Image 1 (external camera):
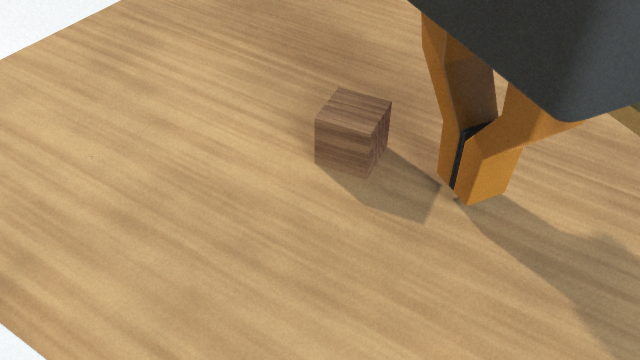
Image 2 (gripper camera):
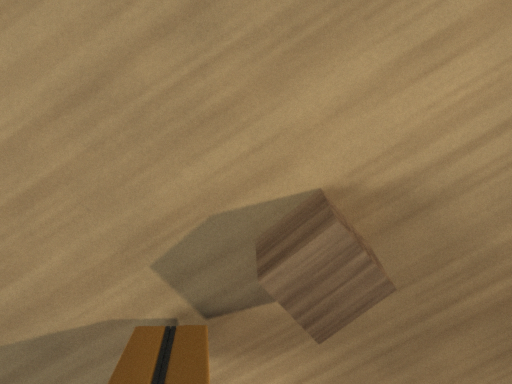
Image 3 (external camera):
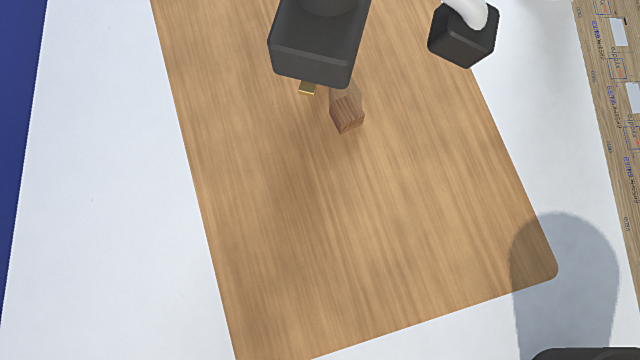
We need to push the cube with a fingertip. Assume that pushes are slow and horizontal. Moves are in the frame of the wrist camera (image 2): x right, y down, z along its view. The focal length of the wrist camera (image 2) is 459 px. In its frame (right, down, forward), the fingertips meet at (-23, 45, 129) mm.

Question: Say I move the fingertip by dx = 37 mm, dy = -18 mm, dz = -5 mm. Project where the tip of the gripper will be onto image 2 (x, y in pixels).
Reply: (306, 290)

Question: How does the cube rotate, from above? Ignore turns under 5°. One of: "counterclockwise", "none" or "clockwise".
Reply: counterclockwise

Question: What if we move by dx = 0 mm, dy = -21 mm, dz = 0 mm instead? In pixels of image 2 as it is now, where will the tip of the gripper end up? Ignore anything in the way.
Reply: (173, 276)
